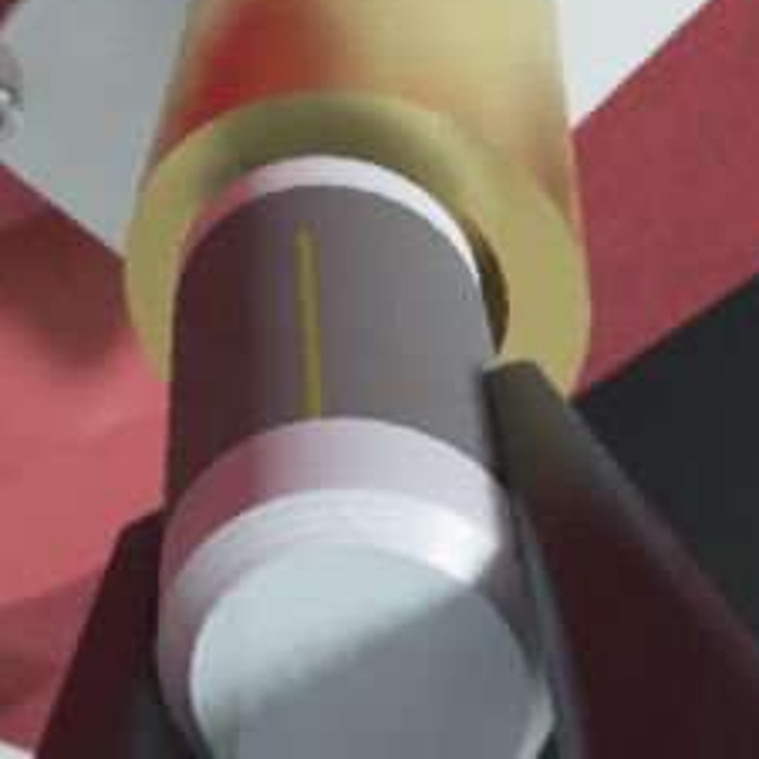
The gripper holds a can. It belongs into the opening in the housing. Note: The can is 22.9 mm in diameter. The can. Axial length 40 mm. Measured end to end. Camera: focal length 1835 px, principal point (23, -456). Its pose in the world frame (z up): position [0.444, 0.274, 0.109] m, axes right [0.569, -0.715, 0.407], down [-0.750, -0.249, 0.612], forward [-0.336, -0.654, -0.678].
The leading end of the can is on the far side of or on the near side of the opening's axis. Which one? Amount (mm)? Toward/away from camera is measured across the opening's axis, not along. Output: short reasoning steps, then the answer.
Leading end at (324, 278), opening at (350, 295)
Gap along the axis ≈ 3.2 mm
Pushed straight in, it lands at (326, 252)
Its miss has a component of 38.5 px to the near side
Scale that way ≈ 10.86 px/mm
Offset = 38.5 / 10.86 = 3.5 mm
=> near side, 3.5 mm
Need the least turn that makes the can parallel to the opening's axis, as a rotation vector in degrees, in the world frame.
[-3, -5, 5]
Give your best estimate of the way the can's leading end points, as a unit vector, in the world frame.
[-0.12, -0.67, -0.74]
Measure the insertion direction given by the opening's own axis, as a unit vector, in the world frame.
[0.00, -0.71, -0.71]
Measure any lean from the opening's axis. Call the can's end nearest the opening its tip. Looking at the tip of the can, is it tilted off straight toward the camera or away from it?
Away
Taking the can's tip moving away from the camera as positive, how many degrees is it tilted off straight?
4°
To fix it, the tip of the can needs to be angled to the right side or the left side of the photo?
It needs to be angled to the right side.
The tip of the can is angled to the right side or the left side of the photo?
It is angled to the left side.
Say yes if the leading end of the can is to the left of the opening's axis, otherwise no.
yes
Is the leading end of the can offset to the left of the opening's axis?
yes
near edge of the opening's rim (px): (363, 162)
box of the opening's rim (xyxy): [198, 161, 508, 425]
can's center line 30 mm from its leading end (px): (348, 566)
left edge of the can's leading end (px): (201, 265)
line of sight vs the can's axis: 33°
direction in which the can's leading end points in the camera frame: [0.11, -0.20, 0.97]
